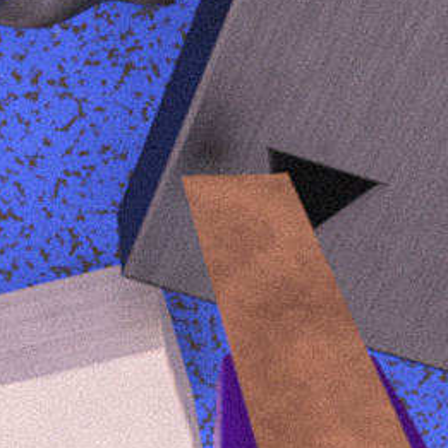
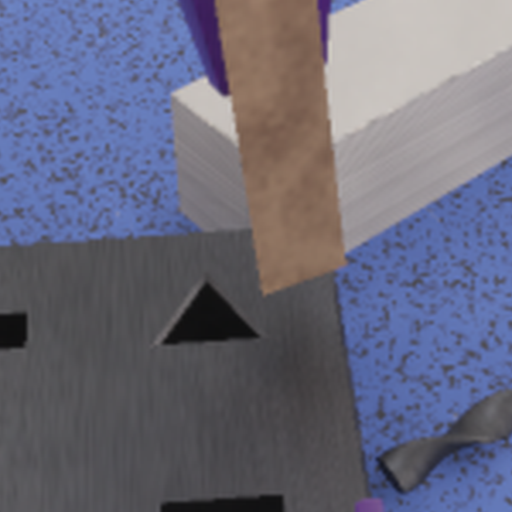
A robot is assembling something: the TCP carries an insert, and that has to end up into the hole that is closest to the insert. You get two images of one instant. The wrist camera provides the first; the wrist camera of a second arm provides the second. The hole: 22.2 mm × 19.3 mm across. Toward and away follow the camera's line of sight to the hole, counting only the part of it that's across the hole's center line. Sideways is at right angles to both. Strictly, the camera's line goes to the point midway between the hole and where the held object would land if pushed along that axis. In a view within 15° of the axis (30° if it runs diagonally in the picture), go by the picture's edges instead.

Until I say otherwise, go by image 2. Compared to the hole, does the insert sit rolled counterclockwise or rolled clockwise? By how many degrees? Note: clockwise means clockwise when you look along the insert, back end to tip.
18° counterclockwise

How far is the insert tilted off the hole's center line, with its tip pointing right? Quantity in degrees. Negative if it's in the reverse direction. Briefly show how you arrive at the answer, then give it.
Tip at (294, 266)
50 mm back along its center line: (265, 62)
If it were straight, that would be at (293, 74)
The difference has a component of 26.8 px left
At about 5.27 px/mm, that's 26.8 / 5.27 = 5.1 mm
Its back end leans asin(5.1 / 50) = 6° that way, so its tip points right
Final answer: +6

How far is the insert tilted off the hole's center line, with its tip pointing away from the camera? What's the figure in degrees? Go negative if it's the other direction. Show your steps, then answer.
Tip at (294, 266)
50 mm back along its center line: (265, 62)
If it were straight, that would be at (293, 74)
The difference has a component of 15.2 px farther from the camera
At about 3.11 px/mm, that's 15.2 / 3.11 = 4.9 mm
Its back end leans asin(4.9 / 50) = 6° that way, so its tip points closer to the camera
Final answer: -6

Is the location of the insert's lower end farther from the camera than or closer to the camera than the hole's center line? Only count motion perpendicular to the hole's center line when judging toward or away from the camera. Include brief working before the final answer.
Image 2: tip at (294, 266), hole at (208, 317)
Image 1: tip at (231, 200), hole at (312, 198)
Let g be the gap along the axis, d the offset away from image 2's camera, and s the offset to the right in image 2
s ≈ 19.0 mm
In image 2 it looks 9.6 mm out along the axis: 0.7 g + 0.72 d - 0.03 s = 9.6
In image 1 it looks -13.2 mm across the axis (right is positive): -0.76 d - 0.65 s = -13.2
Solving: g = 13.4 mm, d = 1.1 mm
Final answer: Farther
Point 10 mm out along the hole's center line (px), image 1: (323, 220)
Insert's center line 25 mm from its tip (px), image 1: (259, 282)
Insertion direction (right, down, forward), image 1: [0.02, -0.43, 0.90]
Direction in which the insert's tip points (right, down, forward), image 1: [-0.04, -0.54, 0.84]
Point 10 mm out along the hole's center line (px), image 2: (206, 285)
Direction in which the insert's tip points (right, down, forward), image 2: [0.13, 0.76, 0.64]
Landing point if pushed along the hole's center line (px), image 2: (294, 310)
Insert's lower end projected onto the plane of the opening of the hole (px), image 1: (222, 171)
